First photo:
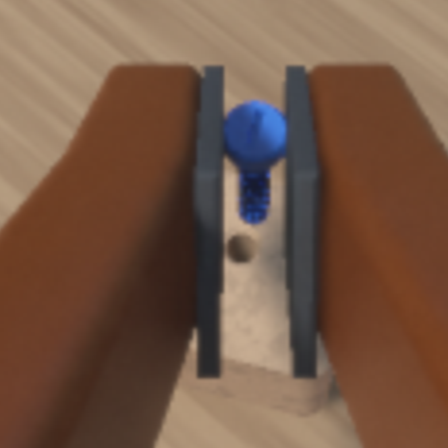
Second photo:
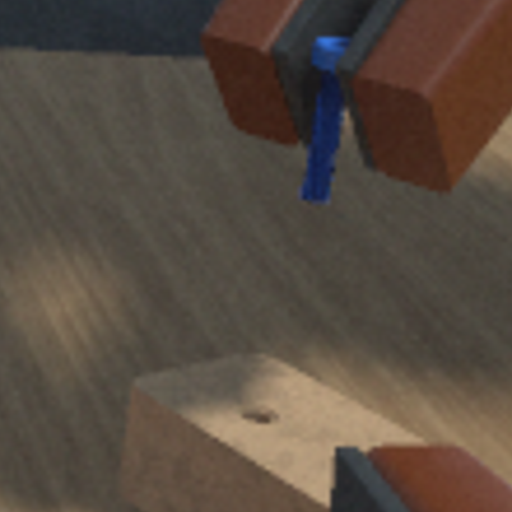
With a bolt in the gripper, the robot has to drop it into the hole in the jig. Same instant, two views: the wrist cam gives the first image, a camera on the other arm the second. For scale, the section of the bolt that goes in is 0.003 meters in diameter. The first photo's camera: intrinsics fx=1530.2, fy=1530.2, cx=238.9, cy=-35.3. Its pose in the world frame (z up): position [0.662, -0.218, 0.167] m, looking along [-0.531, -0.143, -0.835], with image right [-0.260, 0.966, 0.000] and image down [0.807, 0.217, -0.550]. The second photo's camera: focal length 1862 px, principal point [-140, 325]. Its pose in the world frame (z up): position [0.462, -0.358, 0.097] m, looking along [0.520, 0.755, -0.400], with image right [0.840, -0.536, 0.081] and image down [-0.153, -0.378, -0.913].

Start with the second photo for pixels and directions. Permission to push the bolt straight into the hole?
No. Shift the bolt 1.8 mm left and 5.9 mm closer to the camera. Then push it straight in.

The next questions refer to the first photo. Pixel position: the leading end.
[253, 211]

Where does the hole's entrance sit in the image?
[241, 246]

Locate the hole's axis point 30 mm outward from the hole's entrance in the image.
[242, 115]

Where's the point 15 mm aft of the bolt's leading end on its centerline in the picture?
[254, 137]

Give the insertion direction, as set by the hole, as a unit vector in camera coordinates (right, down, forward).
[0.00, 0.55, 0.84]

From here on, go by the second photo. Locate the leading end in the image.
[314, 198]

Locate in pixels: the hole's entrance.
[256, 413]

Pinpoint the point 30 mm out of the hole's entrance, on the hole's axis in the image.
[306, 143]

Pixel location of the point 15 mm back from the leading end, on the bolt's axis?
[340, 58]

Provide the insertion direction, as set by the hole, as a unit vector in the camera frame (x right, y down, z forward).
[-0.08, 0.91, 0.40]

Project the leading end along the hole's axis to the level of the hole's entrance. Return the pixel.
[277, 393]

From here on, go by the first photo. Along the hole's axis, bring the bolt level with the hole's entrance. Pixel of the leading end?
[251, 300]
